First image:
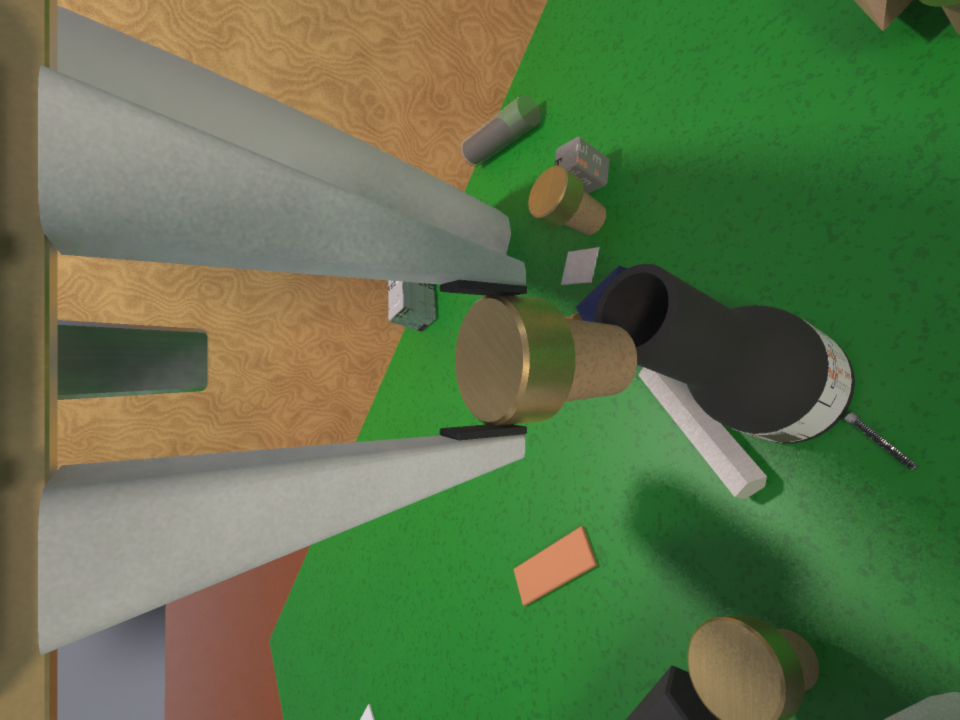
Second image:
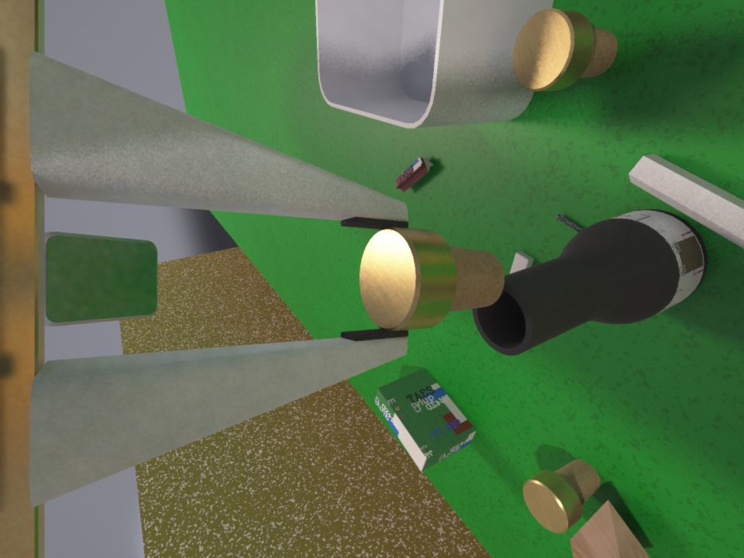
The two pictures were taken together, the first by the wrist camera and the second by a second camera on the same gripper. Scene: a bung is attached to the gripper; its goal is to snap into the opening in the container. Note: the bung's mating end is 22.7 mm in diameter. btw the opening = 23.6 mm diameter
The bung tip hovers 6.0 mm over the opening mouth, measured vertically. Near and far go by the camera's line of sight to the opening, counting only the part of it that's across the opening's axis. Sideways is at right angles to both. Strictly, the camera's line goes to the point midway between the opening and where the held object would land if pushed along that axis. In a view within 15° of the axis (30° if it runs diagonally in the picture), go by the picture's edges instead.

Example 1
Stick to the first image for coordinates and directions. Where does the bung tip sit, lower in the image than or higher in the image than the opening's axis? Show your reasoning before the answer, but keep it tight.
Leading end at (609, 360), opening at (633, 310)
Gap along the axis ≈ 6.0 mm
Pushed straight in, it lands at (622, 364)
Its miss has a component of 54.2 px toward the bottom of the picture
Scale that way ≈ 3.43 px/mm
Offset = 54.2 / 3.43 = 15.8 mm
=> Lower
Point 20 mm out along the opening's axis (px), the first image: (588, 288)
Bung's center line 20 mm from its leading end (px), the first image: (556, 360)
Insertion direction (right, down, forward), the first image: [0.77, 0.24, 0.59]
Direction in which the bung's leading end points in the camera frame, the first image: [0.84, 0.00, 0.54]
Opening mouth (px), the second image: (499, 318)
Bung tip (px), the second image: (481, 279)
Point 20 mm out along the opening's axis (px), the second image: (459, 334)
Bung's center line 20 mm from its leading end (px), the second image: (440, 279)
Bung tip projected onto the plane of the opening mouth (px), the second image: (493, 275)
